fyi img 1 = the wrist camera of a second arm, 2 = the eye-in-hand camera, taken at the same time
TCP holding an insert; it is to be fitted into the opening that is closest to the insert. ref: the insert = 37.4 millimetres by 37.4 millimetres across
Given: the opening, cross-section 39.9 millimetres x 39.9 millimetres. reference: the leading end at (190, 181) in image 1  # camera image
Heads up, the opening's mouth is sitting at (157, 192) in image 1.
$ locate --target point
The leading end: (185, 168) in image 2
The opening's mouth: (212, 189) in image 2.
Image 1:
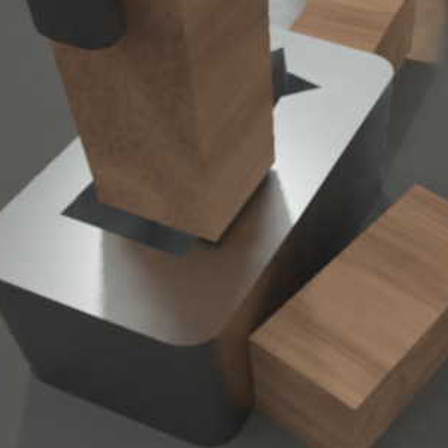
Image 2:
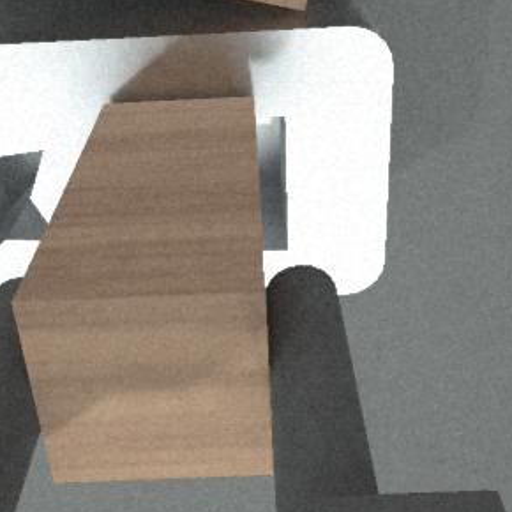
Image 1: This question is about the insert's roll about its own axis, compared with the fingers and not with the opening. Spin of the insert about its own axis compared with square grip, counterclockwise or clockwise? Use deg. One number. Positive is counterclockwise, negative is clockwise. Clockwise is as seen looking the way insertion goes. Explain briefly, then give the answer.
Across its leading end, its midline runs from (135, 163) to (247, 199)
Square in the fingers, that would run from (135, 163) to (247, 199)
So it's rolled about 0°
So: 0
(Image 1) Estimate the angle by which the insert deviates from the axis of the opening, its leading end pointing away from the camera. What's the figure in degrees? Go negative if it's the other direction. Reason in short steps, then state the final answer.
Leading end at (190, 181)
50 mm back along its center line: (162, 16)
If it were straight, that would be at (162, 16)
The difference has a component of 0.0 px away from the camera
At about 2.28 px/mm, that's 0.0 / 2.28 = 0.0 mm
Its tail end leans asin(0.0 / 50) = 0° that way
So: 0
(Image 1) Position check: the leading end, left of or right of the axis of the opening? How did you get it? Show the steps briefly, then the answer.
Leading end at (190, 181), opening at (157, 192)
Gap along the axis ≈ 1.9 mm
Pushed straight in, it lands at (191, 186)
Its miss has a component of 34.1 px right
Scale that way ≈ 3.44 px/mm
Offset = 34.1 / 3.44 = 9.9 mm
So: Right
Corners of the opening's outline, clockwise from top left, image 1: (136, 134), (249, 171), (182, 258), (59, 214)
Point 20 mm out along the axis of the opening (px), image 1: (145, 135)
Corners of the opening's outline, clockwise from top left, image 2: (128, 123), (285, 115), (288, 250), (145, 256)
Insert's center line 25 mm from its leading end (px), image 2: (178, 214)
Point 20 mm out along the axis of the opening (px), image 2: (209, 227)
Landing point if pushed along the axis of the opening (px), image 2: (185, 165)
